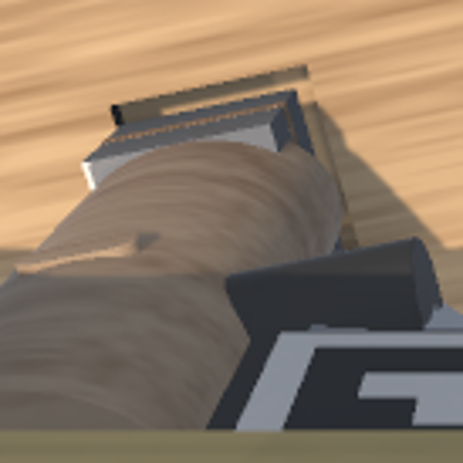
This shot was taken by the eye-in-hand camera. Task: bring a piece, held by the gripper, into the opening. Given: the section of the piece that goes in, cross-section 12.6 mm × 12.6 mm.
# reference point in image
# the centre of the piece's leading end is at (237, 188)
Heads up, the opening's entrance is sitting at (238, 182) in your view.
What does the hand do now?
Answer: It's lined up and straight, so slide it straight in.

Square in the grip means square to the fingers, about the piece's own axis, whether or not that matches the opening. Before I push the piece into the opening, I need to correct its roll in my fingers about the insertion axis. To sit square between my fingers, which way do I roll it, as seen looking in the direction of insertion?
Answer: Clockwise

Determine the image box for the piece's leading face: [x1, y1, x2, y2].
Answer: [129, 90, 341, 281]

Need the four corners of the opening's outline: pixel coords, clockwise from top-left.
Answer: (108, 106), (306, 64), (361, 254), (174, 292)

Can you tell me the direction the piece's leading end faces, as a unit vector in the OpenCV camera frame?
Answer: [0.00, -0.42, 0.91]

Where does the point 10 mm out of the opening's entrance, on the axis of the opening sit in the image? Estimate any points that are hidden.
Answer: (205, 228)

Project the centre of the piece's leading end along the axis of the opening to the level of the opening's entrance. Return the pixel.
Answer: (239, 186)

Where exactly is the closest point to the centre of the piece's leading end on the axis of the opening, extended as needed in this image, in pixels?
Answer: (236, 184)
